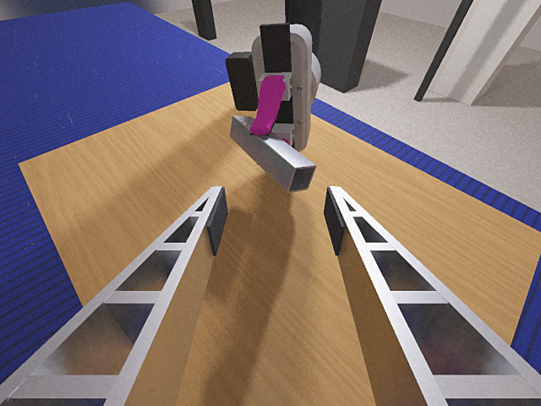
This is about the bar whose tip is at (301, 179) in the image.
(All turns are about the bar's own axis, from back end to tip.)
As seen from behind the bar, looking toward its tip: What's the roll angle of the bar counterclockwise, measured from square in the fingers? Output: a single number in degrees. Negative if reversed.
23
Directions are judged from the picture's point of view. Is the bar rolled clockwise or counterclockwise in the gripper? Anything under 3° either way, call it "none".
Clockwise
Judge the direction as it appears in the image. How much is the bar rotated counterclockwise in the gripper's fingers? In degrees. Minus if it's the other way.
-23
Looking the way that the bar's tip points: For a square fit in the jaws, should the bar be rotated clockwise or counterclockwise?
Clockwise
